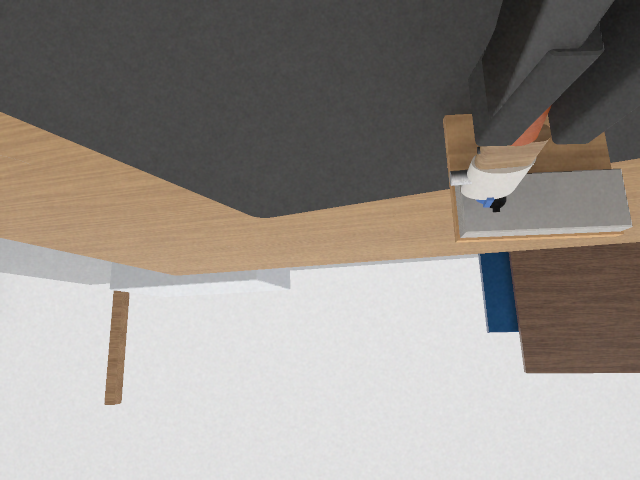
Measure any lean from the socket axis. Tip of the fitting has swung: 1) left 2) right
2
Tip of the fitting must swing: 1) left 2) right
1
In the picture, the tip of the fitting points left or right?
right
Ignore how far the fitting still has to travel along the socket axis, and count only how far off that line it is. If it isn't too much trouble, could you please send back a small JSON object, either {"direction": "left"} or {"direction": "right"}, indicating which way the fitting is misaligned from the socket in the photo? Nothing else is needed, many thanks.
{"direction": "left"}
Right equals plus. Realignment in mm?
6.7 mm
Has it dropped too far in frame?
Yes
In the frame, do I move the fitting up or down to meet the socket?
up
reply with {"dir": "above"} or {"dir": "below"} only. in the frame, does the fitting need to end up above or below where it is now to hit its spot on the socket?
{"dir": "above"}
